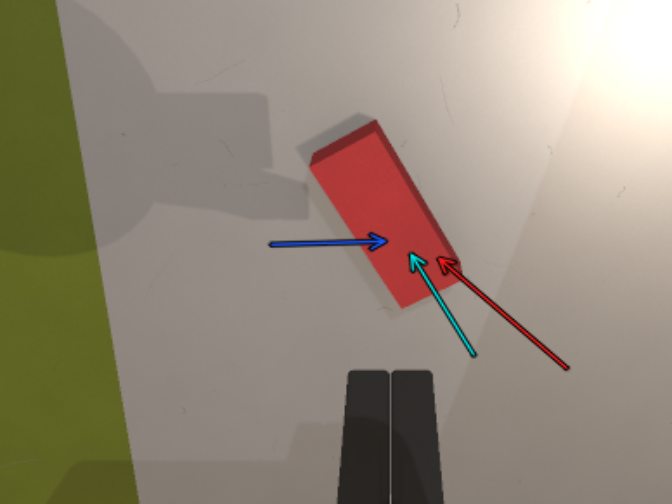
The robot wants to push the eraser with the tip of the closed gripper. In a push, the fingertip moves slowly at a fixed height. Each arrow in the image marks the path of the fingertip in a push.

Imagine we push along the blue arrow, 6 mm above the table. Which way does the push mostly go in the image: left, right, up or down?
right

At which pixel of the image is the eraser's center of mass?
[389, 217]

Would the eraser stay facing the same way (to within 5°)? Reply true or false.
false
